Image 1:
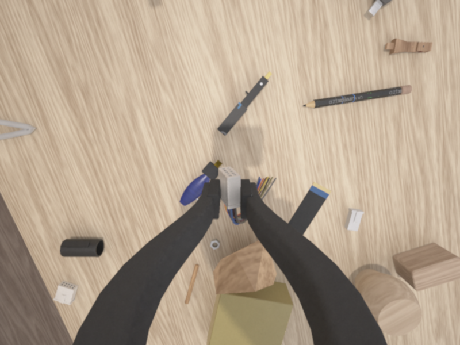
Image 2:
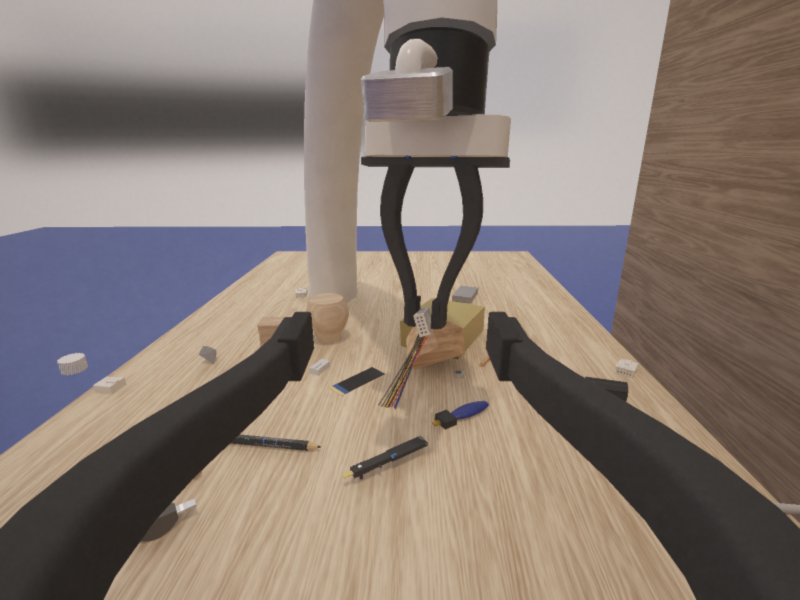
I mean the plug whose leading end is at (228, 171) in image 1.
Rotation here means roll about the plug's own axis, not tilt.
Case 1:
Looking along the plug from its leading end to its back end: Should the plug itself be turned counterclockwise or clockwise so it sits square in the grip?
Clockwise

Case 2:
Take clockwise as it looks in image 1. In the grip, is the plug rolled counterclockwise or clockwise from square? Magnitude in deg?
Counterclockwise, 20 degrees

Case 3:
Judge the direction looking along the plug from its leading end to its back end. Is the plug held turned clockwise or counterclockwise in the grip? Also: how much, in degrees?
Counterclockwise, 20 degrees

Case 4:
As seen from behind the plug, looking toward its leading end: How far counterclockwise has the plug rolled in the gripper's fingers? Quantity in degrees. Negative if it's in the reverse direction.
-20
